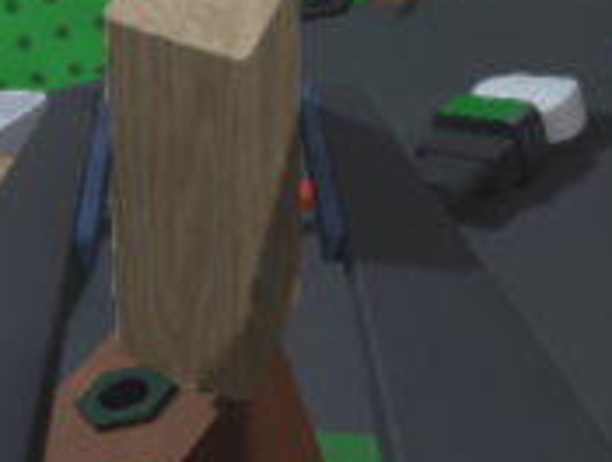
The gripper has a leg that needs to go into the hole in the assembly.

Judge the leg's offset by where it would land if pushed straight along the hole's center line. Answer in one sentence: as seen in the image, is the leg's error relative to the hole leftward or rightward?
Its error is rightward.

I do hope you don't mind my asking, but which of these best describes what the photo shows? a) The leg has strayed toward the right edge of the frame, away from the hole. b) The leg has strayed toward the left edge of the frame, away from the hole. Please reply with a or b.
a

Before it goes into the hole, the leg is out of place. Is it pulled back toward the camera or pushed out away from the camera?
Pulled back

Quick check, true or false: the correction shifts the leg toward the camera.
False

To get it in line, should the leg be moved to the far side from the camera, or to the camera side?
To the far side from the camera, 8 mm.

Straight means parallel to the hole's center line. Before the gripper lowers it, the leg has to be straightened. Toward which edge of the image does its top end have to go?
Left

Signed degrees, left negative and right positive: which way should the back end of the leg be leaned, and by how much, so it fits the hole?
-6°

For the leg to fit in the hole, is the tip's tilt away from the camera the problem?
Yes
